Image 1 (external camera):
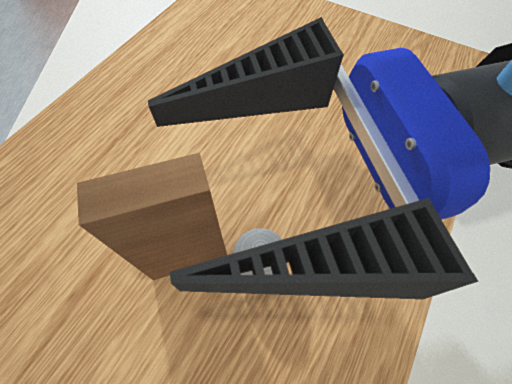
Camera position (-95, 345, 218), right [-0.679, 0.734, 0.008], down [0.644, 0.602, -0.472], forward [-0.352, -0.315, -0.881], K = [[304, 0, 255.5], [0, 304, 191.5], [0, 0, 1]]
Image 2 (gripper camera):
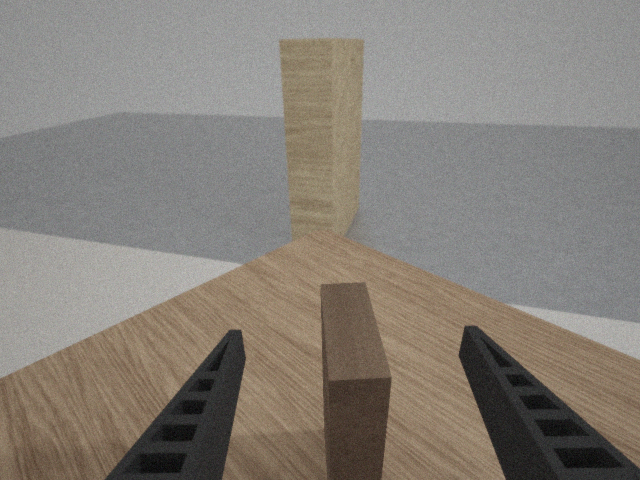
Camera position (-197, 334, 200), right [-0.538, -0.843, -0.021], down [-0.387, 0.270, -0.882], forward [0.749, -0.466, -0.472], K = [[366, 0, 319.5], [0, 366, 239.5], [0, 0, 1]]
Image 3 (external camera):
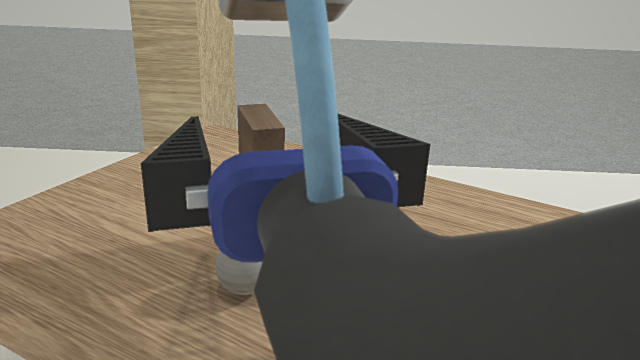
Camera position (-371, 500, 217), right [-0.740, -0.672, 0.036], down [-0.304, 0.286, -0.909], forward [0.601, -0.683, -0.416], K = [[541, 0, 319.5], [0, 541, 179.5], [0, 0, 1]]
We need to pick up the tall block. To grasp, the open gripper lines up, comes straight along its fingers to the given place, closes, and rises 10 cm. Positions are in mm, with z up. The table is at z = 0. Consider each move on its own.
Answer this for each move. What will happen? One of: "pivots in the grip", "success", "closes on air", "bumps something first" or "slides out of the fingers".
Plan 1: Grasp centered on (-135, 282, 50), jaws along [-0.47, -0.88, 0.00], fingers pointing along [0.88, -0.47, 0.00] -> closes on air
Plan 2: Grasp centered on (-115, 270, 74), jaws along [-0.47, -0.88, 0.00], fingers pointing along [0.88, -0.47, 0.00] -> success
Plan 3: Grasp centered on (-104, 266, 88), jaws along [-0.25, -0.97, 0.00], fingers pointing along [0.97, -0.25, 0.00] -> success
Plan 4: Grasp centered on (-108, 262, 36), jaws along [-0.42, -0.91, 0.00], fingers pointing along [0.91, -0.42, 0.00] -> bumps something first
